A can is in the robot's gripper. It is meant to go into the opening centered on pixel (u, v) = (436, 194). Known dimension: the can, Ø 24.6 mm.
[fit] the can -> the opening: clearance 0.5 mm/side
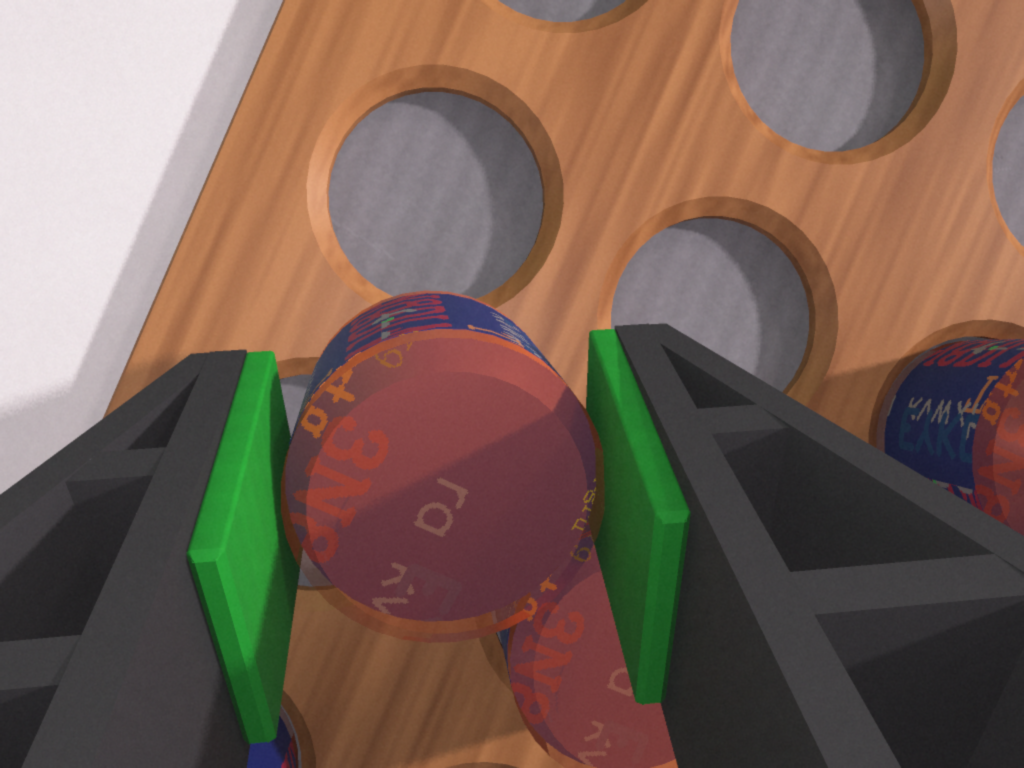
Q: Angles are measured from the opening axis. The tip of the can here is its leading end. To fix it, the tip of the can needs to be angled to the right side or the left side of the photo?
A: It needs to be angled to the right side.

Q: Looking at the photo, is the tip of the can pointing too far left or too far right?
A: It's pointing too far left.

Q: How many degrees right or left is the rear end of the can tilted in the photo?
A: 4° right.

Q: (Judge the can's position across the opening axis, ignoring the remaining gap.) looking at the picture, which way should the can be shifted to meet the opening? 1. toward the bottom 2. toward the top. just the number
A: 2

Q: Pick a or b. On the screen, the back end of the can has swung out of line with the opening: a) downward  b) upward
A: a

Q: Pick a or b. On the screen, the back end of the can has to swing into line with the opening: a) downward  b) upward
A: b

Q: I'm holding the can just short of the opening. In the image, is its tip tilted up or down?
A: Up

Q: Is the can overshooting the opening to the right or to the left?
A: left

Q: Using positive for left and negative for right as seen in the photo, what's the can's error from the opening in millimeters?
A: +1 mm

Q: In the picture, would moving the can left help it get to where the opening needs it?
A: No
